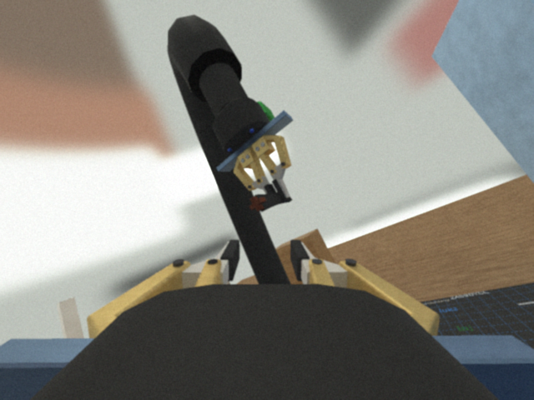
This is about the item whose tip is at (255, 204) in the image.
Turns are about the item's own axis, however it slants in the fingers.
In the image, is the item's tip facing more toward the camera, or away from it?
toward
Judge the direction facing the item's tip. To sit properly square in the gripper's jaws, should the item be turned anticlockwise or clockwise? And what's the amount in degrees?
clockwise, 7°
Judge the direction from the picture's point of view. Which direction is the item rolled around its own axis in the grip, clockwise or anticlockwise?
anticlockwise
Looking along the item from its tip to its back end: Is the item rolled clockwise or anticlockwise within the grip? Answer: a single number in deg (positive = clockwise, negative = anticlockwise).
-7
